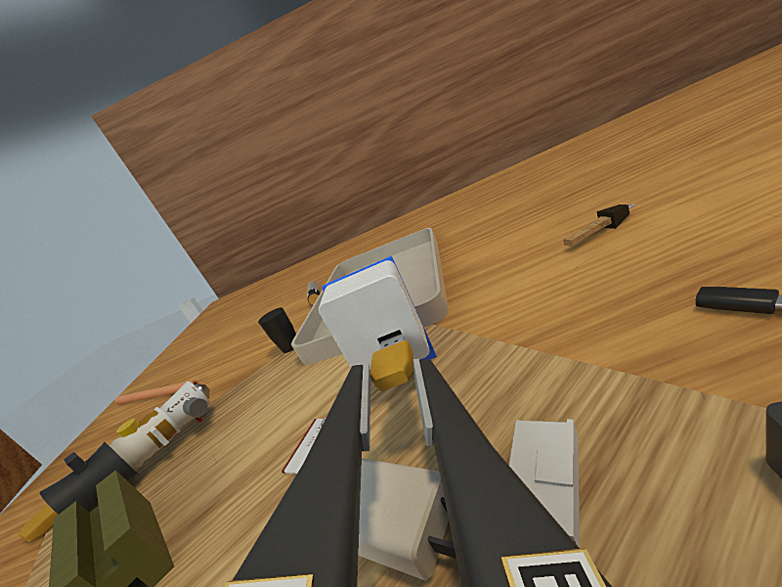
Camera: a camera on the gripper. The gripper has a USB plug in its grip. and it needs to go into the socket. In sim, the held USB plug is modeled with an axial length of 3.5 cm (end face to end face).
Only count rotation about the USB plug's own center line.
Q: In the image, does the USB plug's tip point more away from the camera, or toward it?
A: Away
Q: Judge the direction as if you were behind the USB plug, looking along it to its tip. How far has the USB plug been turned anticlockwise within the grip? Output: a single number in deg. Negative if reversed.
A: 20
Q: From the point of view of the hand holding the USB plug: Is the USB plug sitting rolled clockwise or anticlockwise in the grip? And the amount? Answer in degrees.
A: 20 deg anticlockwise
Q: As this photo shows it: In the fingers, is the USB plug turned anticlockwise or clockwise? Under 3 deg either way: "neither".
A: Anticlockwise
